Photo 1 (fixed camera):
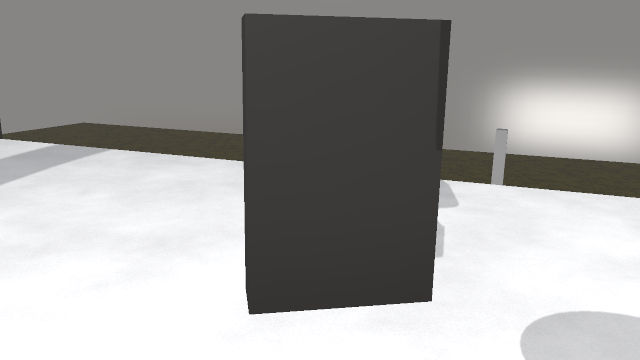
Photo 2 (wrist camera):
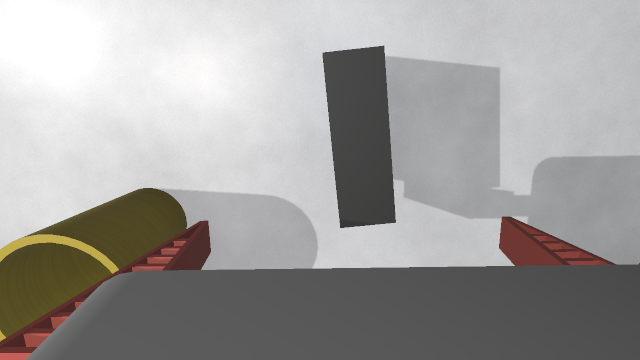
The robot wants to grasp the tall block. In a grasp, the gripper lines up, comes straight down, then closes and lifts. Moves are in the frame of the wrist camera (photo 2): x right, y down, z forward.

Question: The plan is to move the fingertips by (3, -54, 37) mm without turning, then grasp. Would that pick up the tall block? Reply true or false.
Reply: true
